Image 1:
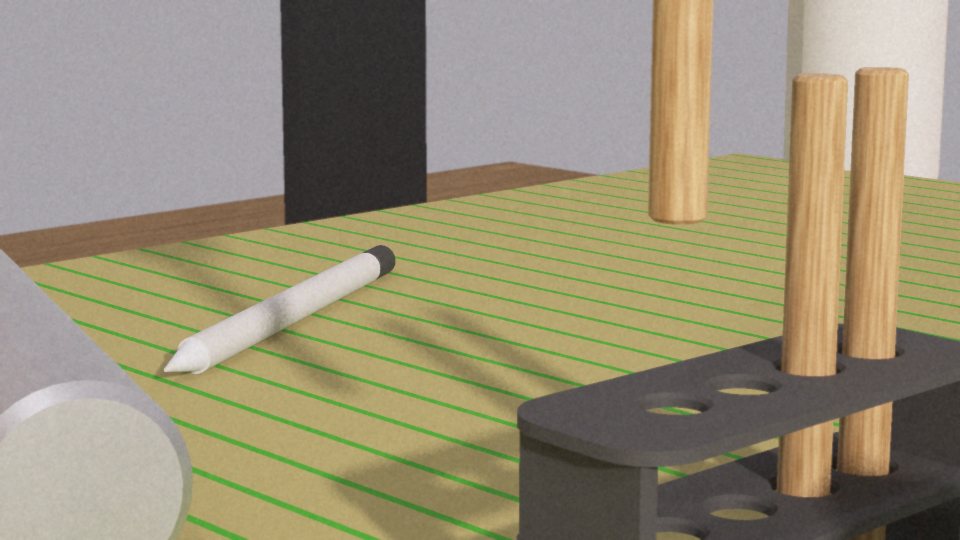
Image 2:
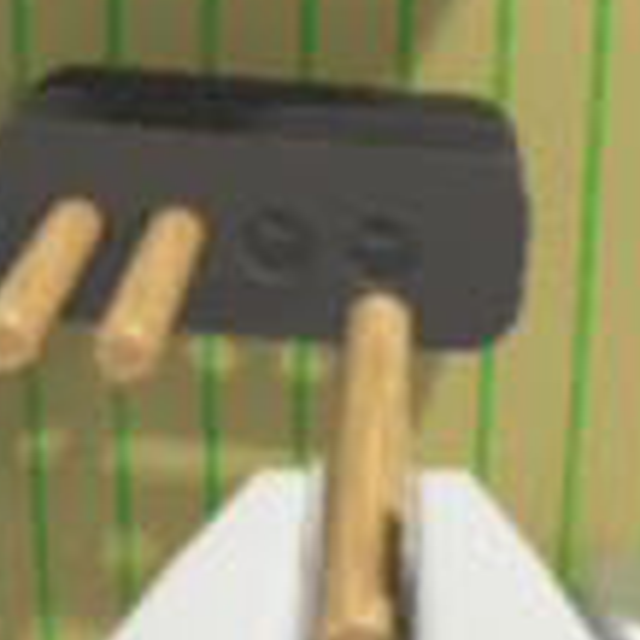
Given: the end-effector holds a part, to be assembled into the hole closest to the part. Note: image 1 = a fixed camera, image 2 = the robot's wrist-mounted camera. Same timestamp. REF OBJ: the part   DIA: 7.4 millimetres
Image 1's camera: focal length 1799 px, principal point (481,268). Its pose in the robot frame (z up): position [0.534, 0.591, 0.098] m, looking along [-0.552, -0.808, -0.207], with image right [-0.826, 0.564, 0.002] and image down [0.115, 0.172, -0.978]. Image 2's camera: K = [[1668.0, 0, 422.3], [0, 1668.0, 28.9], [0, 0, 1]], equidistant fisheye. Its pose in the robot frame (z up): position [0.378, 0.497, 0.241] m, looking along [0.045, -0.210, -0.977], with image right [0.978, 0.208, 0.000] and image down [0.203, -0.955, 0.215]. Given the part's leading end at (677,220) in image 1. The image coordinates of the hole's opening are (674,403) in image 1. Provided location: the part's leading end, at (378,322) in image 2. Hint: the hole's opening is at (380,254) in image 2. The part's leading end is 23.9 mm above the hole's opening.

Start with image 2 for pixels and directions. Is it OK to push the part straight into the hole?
Yes. It's lined up and straight, so push it straight in.
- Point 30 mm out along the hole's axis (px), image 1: (679,171)
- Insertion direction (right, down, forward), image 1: [0.00, 0.98, 0.21]
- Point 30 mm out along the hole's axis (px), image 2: (373,343)
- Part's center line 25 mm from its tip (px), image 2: (372,412)
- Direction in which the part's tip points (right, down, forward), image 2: [0.00, -0.21, 0.98]
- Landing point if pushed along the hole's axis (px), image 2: (382,253)
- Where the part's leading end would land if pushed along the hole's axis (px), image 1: (672,403)
